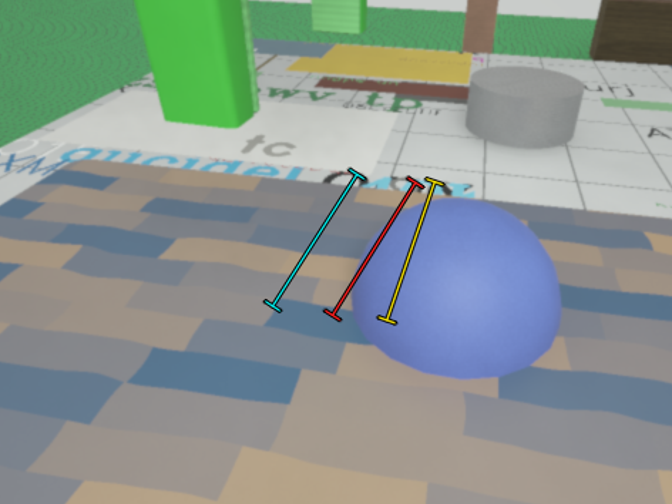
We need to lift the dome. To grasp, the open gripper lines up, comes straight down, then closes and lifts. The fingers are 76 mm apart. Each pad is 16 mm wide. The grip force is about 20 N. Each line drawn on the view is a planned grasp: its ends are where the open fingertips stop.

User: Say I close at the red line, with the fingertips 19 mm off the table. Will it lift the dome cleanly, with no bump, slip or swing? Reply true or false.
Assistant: false
